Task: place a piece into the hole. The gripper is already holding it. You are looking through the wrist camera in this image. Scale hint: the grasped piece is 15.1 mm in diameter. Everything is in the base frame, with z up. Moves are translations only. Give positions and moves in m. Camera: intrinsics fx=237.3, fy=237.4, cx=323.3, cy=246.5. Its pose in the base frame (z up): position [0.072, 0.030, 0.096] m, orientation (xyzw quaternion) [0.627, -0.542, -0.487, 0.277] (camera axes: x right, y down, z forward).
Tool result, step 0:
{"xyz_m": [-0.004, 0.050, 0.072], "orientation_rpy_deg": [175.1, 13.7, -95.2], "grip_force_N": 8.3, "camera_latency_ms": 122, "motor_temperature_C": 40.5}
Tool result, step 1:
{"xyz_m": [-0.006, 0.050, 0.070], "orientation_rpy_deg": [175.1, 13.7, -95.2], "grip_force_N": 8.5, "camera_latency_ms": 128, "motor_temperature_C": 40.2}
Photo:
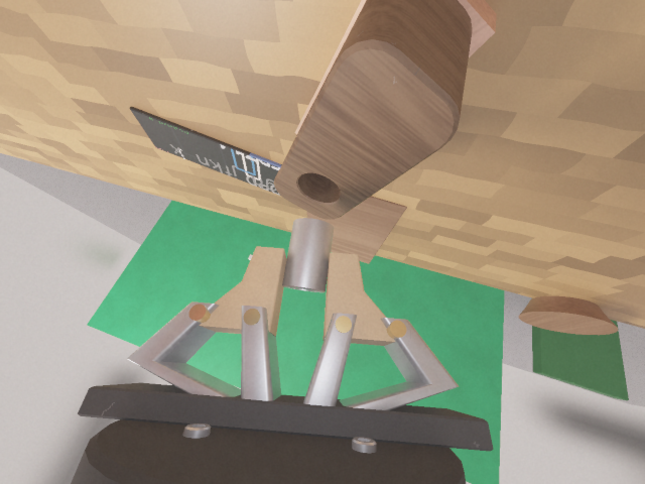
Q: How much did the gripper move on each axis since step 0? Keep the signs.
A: [-0.002, 0.000, -0.002]

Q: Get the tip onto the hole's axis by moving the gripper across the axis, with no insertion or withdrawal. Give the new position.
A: [-0.001, 0.052, 0.070]
